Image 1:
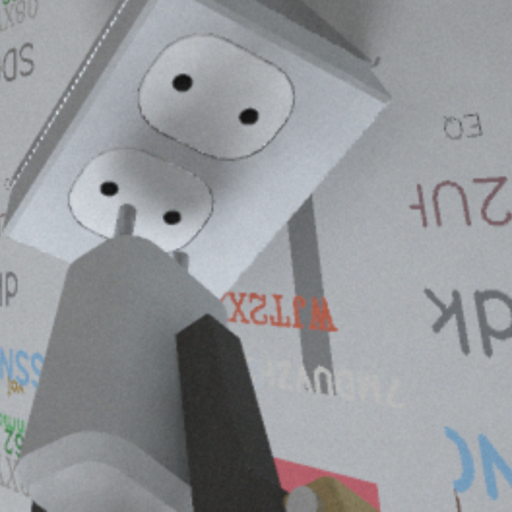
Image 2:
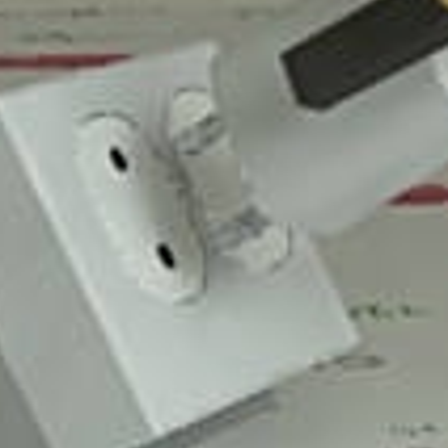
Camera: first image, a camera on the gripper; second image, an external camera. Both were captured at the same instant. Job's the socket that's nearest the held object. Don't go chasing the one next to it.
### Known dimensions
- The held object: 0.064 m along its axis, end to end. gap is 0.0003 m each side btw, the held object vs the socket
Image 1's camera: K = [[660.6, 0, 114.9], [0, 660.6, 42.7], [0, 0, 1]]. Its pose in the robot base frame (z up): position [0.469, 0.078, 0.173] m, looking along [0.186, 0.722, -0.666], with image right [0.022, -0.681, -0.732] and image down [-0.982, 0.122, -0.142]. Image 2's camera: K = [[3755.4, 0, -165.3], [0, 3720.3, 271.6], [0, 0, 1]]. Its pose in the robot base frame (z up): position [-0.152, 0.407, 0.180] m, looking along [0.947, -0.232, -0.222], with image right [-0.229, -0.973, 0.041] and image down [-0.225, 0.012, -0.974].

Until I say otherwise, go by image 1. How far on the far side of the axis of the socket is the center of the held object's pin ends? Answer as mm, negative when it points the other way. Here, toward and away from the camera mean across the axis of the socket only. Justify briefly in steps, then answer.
Image 1: tip at (154, 232), socket at (141, 203)
Image 2: tip at (199, 196), socket at (142, 208)
Let g be the gap along the axis, d the offset away from image 1's camera, and s the offset to the right in image 1
s ≈ 2.9 mm
In image 1 it looks 7.2 mm out along the axis: 0.63 g + 0.78 d - 0.01 s = 7.2
In image 2 it looks 9.7 mm out along the axis: 0.88 g - 0.41 d + 0.23 s = 9.7
Solving: g = 10.6 mm, d = 0.7 mm
Answer: 0.7
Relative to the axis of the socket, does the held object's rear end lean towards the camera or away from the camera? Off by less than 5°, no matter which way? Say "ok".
ok
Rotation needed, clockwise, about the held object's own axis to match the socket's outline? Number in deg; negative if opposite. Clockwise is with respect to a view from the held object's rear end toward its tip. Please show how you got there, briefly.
Across its tip, its midline runs from (121, 204) to (185, 260)
Matched to the socket, that would run from (113, 211) to (194, 253)
So it's rolled about 16° clockwise
Answer: -16
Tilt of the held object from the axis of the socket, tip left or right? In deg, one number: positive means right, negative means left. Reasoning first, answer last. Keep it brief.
Tip at (154, 232)
50 mm back along its center line: (130, 434)
If it were straight, that would be at (169, 427)
The difference has a component of 39.6 px left
At about 5.6 px/mm, that's 39.6 / 5.6 = 7.1 mm
Its rear end leans asin(7.1 / 50) = 8° that way, so its tip points right
Answer: 8
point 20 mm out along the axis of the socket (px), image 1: (144, 259)
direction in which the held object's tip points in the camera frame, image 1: [0.14, -0.47, 0.87]
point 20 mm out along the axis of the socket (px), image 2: (233, 160)
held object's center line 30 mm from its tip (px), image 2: (323, 113)
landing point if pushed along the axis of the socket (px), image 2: (151, 221)
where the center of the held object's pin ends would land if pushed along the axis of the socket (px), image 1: (152, 205)
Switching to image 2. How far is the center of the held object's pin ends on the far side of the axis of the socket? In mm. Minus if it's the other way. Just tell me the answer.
0.8
